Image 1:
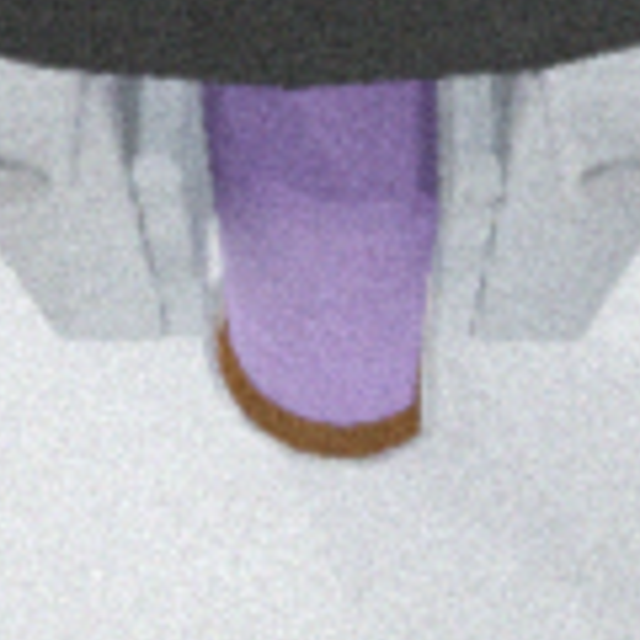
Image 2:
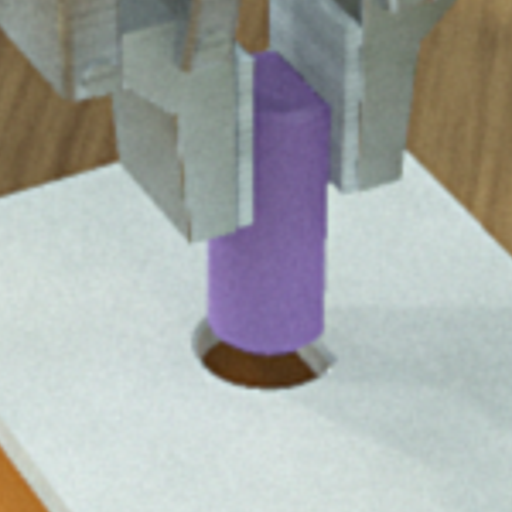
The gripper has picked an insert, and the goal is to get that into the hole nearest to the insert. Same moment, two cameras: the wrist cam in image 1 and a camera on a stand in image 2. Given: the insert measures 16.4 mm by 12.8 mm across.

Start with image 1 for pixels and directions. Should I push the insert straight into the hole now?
Yes. It's lined up and straight, so slide it straight in.
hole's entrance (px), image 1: (342, 331)
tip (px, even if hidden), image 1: (344, 316)
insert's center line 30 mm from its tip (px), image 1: (350, 145)
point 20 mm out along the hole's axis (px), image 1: (343, 231)
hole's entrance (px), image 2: (267, 342)
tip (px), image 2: (268, 321)
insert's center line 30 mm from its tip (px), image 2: (272, 135)
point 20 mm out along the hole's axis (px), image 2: (268, 221)
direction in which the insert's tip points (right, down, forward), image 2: [0.02, 0.80, 0.60]
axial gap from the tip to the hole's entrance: 3.6 mm
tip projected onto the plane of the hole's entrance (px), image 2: (268, 342)
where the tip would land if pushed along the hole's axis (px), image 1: (344, 332)
